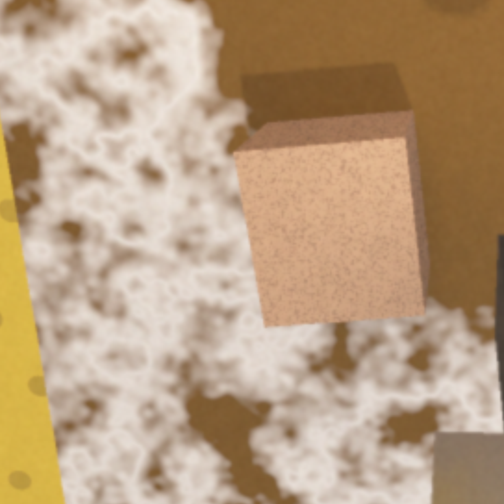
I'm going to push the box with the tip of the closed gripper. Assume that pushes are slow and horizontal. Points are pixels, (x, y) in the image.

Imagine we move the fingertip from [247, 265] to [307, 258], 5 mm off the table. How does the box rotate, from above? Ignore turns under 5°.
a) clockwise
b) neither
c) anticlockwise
c
